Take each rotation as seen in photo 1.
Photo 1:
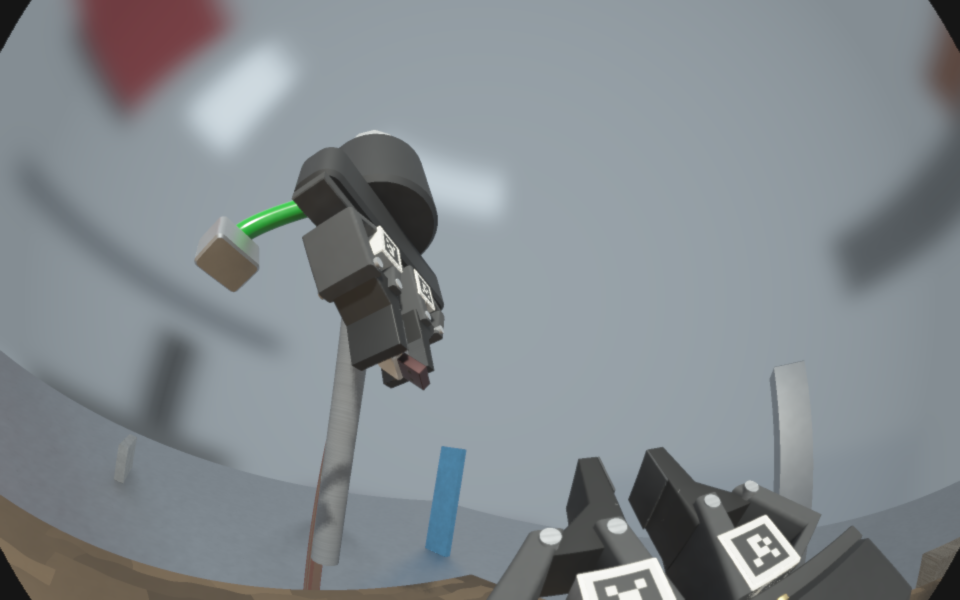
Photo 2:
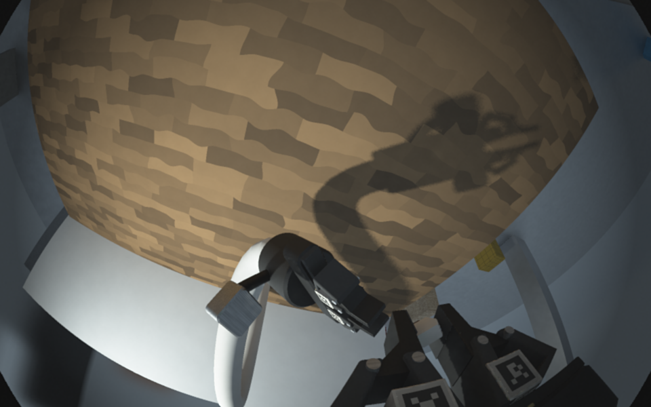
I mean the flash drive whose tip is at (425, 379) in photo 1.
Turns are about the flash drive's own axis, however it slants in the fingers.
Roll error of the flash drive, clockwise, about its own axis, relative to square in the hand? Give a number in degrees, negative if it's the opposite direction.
22
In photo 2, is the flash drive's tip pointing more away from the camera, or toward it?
away
